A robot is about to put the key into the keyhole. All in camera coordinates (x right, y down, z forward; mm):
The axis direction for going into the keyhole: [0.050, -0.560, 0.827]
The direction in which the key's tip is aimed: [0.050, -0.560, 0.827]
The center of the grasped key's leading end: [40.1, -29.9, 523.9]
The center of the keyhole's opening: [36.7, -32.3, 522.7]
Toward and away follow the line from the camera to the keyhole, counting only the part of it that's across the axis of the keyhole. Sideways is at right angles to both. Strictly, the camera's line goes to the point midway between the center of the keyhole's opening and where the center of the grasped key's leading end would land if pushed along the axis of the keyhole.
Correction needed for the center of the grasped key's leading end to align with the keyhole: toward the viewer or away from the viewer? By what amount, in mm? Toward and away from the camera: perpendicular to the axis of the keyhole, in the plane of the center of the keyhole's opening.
3 mm toward
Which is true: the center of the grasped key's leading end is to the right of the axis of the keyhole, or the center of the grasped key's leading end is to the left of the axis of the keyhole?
right
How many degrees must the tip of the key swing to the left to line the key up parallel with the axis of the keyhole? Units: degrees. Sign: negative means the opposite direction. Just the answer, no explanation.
0
